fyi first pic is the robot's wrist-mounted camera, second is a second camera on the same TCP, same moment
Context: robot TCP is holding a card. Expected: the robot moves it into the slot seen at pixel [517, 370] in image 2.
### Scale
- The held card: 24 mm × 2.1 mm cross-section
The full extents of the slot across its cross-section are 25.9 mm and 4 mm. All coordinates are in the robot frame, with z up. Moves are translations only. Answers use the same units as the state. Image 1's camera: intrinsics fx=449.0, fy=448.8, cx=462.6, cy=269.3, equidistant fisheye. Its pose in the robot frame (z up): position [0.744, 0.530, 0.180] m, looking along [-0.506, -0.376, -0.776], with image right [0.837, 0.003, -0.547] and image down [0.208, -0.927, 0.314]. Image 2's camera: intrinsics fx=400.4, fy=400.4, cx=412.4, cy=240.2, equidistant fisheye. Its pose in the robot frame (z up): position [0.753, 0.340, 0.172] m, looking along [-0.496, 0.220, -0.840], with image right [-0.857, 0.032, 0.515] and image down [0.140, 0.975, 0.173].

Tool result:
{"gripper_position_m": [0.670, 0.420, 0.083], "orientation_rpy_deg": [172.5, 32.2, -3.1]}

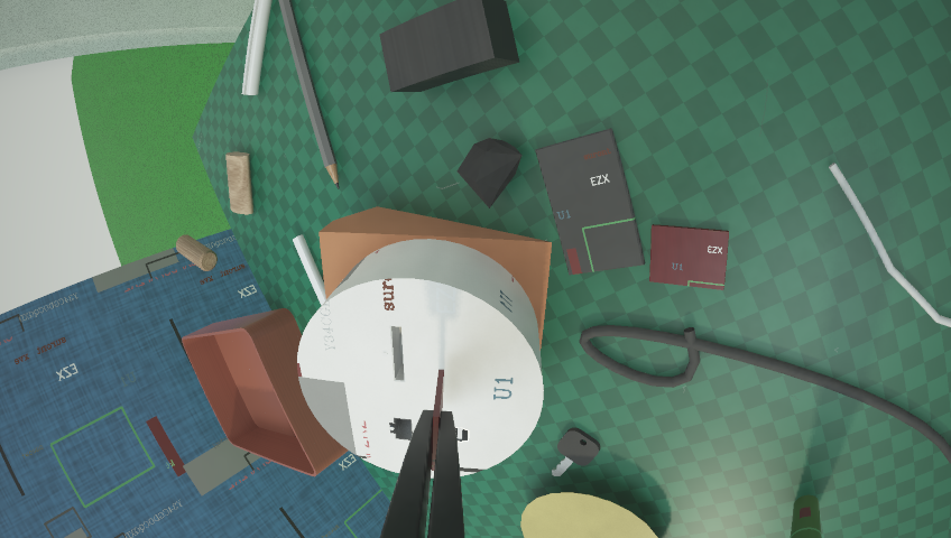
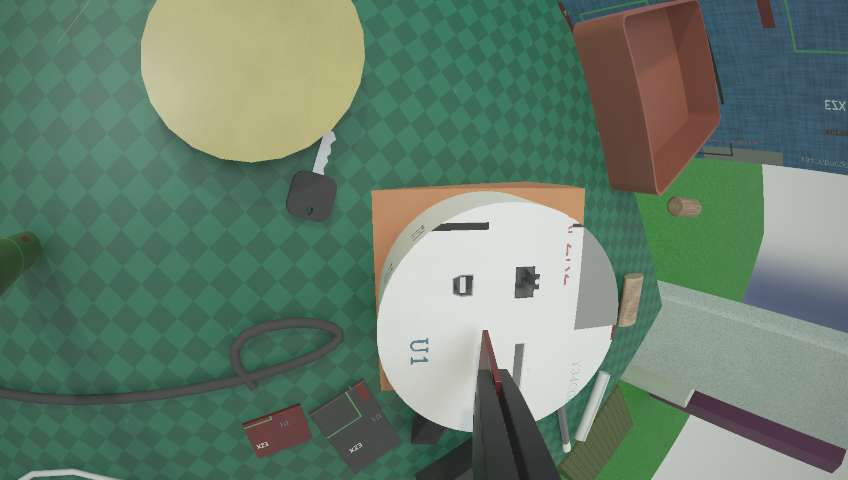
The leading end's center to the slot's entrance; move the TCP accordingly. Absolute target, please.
[0.651, 0.433, 0.085]
